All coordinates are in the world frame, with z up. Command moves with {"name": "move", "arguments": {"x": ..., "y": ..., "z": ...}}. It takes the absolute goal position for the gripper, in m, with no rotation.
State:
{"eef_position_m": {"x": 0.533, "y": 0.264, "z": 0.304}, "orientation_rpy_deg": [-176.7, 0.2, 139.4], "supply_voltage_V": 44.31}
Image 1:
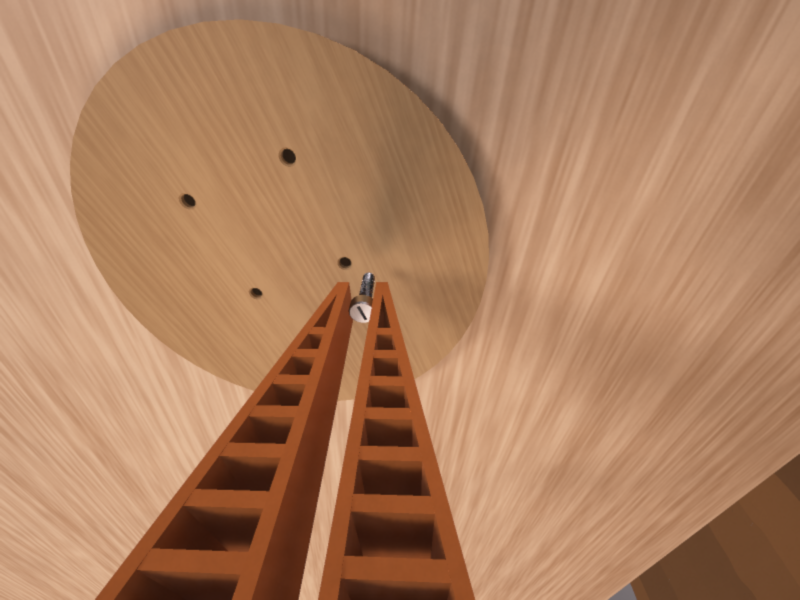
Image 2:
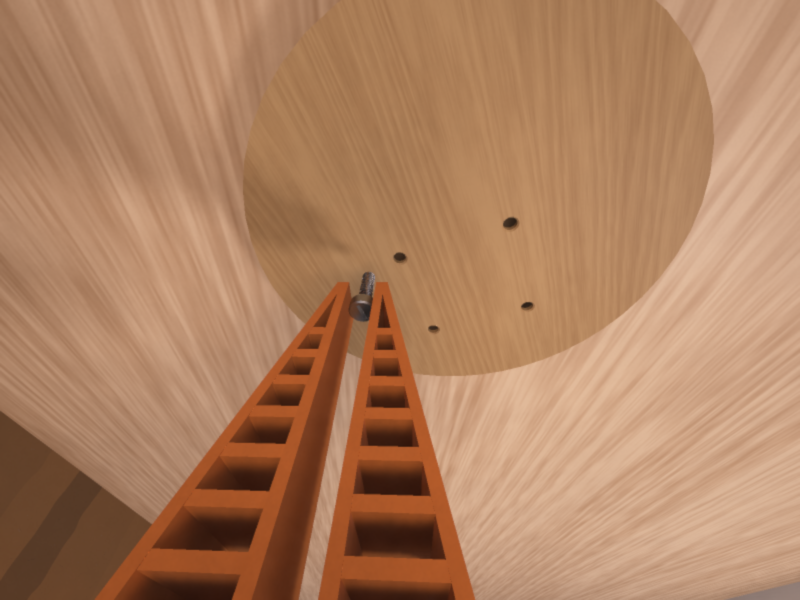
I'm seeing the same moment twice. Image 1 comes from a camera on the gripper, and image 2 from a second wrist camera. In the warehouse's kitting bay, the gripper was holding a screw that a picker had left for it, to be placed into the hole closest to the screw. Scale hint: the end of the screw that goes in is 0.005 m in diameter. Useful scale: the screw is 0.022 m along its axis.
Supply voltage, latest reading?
44.31 V
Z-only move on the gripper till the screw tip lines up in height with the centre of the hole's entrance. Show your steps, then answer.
Now at {"x": 0.533, "y": 0.264, "z": 0.304}
Move by {"x": 0.000, "y": 0.000, "z": -0.012}
x: 0.533 + 0.000 = 0.533
y: 0.264 + 0.000 = 0.264
z: 0.304 - 0.012 = 0.292
So: {"name": "move", "arguments": {"x": 0.533, "y": 0.264, "z": 0.292}}
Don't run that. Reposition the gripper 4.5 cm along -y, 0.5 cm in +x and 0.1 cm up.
{"name": "move", "arguments": {"x": 0.538, "y": 0.219, "z": 0.305}}
